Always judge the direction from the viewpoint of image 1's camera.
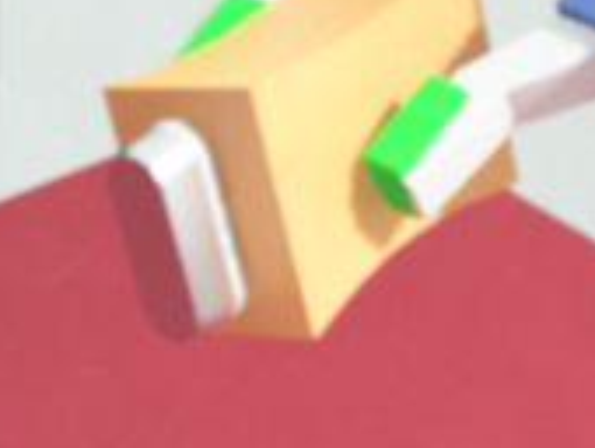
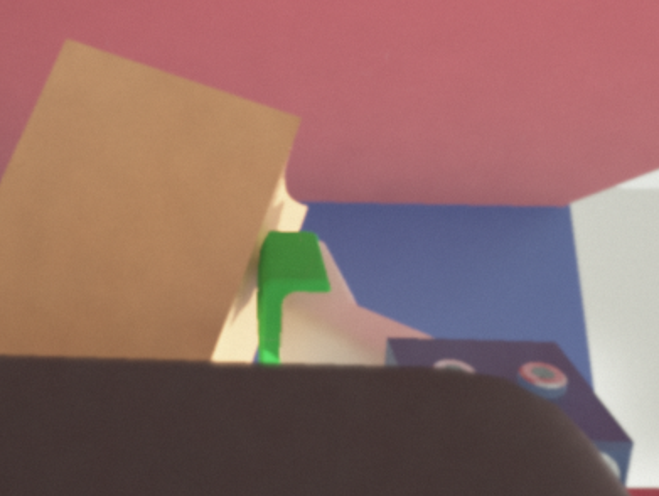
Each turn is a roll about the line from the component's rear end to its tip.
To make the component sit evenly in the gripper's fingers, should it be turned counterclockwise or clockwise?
clockwise
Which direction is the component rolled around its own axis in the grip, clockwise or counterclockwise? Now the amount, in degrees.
19° counterclockwise
